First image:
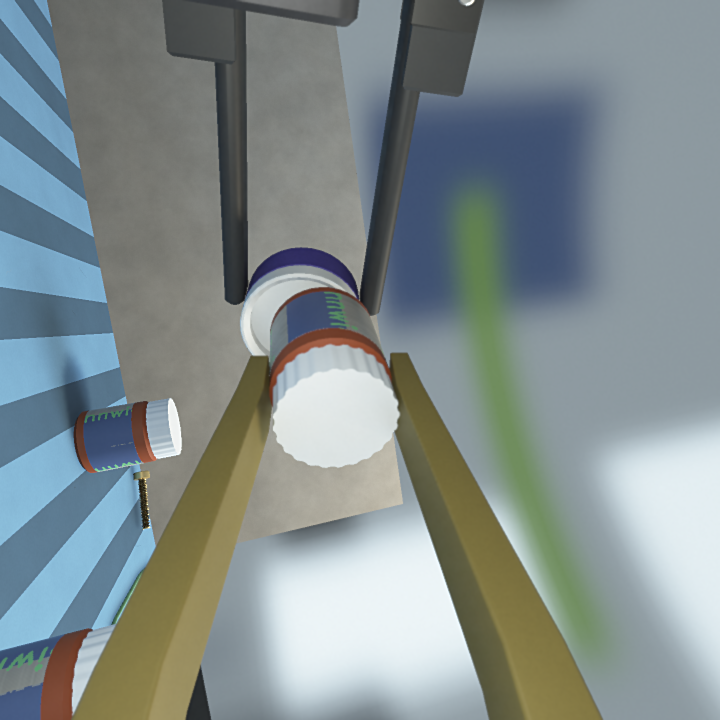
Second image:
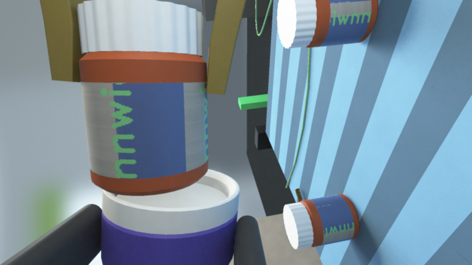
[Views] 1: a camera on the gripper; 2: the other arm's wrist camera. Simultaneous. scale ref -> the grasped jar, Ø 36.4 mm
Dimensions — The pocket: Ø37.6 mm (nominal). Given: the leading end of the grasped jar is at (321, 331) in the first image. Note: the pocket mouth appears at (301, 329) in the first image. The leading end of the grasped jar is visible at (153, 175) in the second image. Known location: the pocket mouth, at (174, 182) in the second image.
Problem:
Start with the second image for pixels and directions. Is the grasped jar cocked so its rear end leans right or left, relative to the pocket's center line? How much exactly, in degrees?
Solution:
5 degrees left

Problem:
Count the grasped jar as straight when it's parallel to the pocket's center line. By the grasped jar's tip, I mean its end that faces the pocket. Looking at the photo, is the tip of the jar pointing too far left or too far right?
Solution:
It's pointing too far right.

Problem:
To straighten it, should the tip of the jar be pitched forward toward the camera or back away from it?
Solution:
The tip should be pitched forward toward the camera.

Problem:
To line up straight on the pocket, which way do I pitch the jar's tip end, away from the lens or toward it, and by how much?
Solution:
Toward the lens, 2°

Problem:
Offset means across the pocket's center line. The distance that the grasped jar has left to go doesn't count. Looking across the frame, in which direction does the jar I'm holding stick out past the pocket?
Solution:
To the left.
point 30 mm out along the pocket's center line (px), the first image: (298, 380)
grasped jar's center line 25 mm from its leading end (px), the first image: (328, 370)
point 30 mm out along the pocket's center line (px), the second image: (180, 92)
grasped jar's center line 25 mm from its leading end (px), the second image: (148, 99)
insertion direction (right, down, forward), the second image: [-0.09, 0.99, 0.14]
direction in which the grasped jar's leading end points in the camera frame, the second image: [-0.01, 0.98, 0.20]
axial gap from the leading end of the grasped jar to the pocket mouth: 2.2 mm
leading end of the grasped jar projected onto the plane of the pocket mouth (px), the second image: (152, 181)
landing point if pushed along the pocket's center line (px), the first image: (321, 328)
